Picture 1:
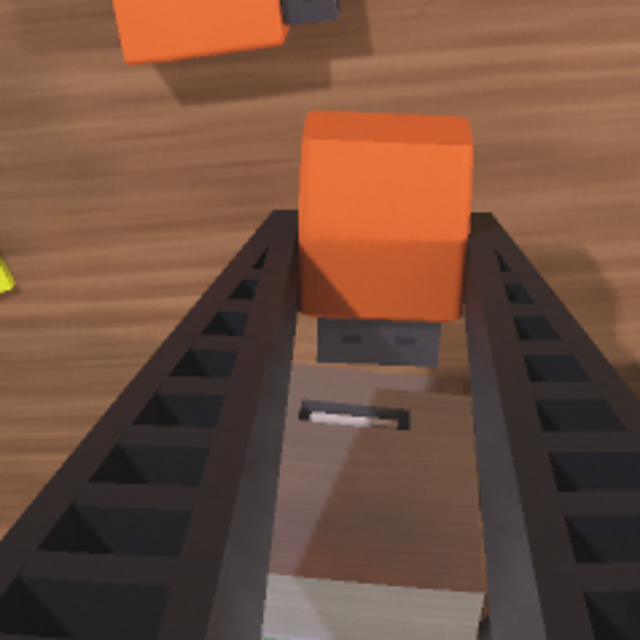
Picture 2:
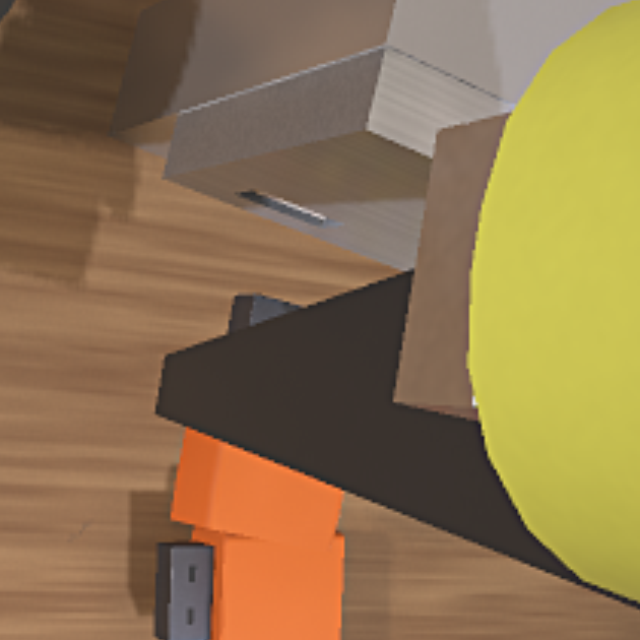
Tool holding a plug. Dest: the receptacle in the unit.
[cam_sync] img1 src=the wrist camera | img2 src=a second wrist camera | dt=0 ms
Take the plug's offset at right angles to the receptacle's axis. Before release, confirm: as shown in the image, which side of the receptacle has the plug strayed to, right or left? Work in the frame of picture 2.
Right

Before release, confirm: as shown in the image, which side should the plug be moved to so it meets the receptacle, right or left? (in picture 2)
Left

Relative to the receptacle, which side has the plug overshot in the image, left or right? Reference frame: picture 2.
Right

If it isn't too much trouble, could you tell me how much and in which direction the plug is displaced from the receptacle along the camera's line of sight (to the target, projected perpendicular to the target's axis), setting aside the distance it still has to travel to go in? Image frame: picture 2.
9.8 mm toward the camera

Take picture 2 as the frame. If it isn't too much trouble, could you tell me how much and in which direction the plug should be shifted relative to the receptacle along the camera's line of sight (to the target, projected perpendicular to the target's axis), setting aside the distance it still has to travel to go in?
9.8 mm away from the camera

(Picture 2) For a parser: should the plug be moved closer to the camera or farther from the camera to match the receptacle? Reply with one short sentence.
It should be moved farther from the camera.

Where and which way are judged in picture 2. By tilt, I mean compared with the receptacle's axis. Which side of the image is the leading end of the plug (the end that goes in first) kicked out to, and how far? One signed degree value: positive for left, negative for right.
3.0°
